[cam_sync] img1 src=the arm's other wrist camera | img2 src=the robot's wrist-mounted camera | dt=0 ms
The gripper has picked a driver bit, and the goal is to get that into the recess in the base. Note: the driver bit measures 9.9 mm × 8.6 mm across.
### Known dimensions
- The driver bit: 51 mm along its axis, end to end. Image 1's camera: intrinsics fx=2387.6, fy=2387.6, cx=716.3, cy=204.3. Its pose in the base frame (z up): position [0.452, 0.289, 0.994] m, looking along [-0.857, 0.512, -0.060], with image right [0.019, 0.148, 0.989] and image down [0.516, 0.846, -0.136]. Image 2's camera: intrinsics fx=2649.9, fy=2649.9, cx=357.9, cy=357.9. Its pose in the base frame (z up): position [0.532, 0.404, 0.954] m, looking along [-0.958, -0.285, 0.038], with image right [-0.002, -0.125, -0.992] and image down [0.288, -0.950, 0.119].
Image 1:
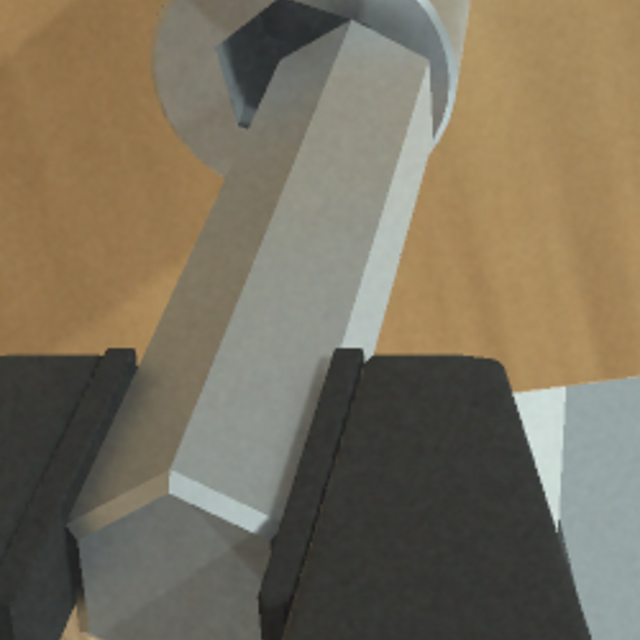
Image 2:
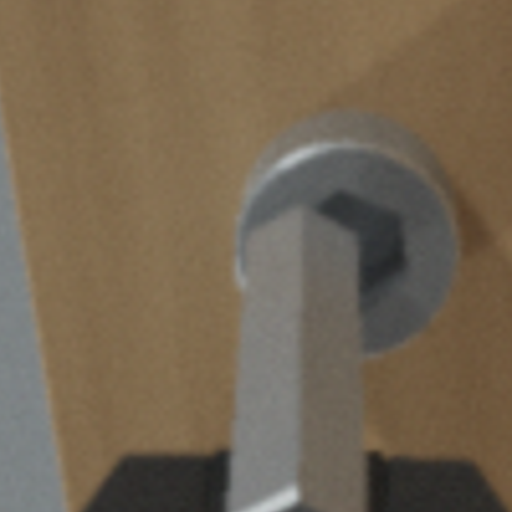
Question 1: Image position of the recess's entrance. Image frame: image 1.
(302, 76)
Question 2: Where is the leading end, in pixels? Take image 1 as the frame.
(358, 95)
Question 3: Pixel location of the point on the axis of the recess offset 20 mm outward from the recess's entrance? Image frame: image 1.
(252, 256)
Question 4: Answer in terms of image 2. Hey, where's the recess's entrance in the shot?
(347, 253)
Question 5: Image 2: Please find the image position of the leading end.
(301, 261)
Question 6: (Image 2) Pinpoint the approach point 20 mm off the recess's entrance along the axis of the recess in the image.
(345, 322)
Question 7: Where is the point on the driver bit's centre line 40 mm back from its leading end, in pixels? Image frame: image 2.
(297, 482)
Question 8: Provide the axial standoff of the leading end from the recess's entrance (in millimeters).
2.5 mm
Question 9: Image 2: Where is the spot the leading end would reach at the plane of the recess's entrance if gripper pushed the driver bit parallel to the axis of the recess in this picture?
(302, 253)
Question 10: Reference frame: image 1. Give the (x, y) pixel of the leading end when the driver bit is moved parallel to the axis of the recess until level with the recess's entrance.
(363, 75)
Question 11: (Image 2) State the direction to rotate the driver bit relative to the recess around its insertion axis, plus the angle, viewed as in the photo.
counterclockwise, 9°
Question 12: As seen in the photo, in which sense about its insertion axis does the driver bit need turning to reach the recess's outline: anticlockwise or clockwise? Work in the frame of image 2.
anticlockwise
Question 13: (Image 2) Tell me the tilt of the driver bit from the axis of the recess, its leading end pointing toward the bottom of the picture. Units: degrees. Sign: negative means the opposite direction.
-7
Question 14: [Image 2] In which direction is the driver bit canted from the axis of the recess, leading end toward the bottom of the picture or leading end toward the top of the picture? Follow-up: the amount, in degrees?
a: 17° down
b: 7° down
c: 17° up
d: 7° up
d
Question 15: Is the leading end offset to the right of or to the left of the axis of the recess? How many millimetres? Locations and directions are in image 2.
left, 3.6 mm
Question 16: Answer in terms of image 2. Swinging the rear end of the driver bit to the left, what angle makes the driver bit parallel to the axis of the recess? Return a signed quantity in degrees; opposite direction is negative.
1
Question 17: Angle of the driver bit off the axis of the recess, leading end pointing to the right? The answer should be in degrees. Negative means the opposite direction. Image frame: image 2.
-1
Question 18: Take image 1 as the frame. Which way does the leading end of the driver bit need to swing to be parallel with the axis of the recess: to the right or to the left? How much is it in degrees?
left, 3°
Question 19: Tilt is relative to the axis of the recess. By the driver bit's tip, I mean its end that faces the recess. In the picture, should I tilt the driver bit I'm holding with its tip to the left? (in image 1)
Yes
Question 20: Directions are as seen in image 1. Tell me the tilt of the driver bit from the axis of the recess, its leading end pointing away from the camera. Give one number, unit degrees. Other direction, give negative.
6
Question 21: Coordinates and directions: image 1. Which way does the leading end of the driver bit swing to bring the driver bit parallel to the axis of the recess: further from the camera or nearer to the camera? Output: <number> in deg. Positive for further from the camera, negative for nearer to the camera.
-6
